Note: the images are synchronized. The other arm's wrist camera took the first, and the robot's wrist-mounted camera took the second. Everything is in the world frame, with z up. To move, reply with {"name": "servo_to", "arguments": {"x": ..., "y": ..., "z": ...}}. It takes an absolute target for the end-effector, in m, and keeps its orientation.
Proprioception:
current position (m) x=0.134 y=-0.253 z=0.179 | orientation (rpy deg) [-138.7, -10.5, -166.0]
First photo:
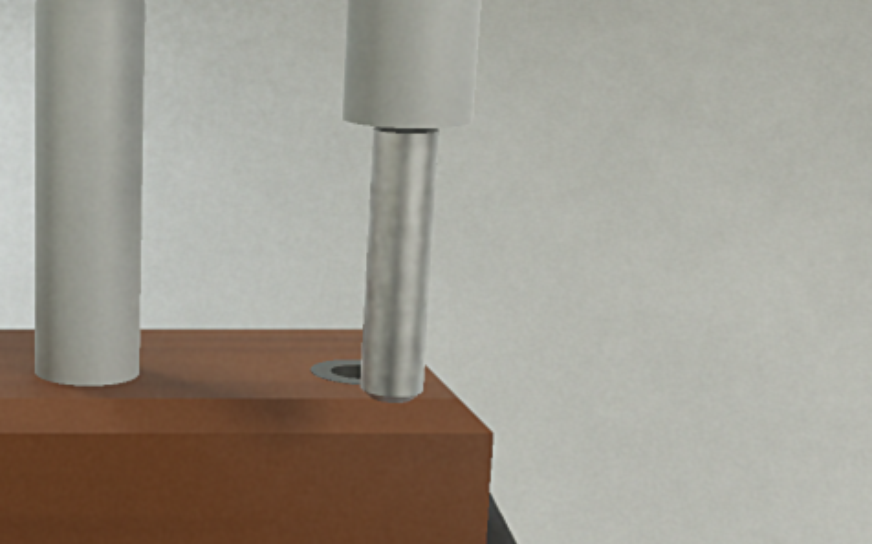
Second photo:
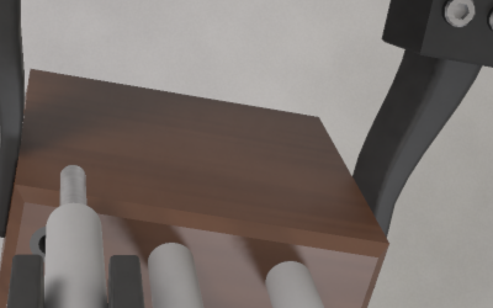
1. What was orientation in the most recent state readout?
[-138.7, -10.5, -166.0]

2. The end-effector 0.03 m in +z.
{"name": "servo_to", "arguments": {"x": 0.134, "y": -0.253, "z": 0.209}}
